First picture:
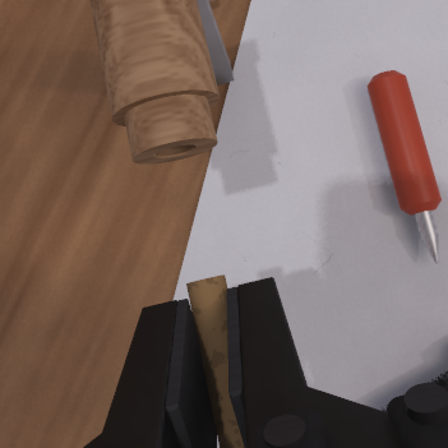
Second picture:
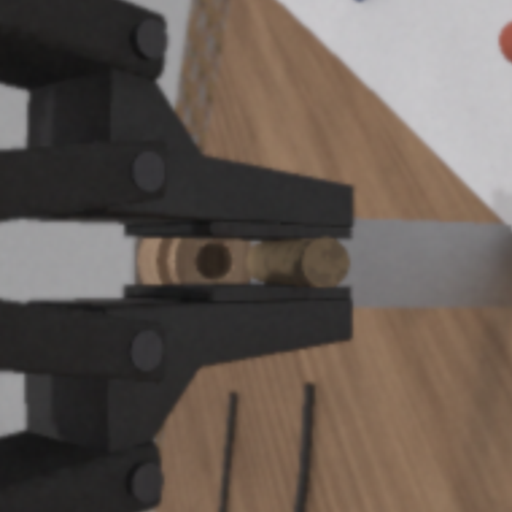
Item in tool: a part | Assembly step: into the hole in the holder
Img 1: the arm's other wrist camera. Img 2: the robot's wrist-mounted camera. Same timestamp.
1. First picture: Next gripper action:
Move the part 0.37 cm nearer to the camera. Then push it straight in.
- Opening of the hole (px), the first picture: (175, 151)
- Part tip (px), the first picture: (205, 279)
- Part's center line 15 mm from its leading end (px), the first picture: (225, 374)
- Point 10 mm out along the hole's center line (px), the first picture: (187, 210)
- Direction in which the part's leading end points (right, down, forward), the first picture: [-0.22, -0.94, 0.26]
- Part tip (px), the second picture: (265, 261)
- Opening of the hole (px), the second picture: (214, 261)
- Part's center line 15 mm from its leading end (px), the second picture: (293, 262)
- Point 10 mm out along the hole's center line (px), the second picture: (227, 261)
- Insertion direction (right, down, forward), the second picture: [-0.34, -0.07, 0.94]
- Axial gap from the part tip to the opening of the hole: 2.11 cm
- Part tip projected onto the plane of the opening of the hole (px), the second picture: (234, 261)
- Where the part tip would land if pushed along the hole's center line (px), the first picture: (179, 155)
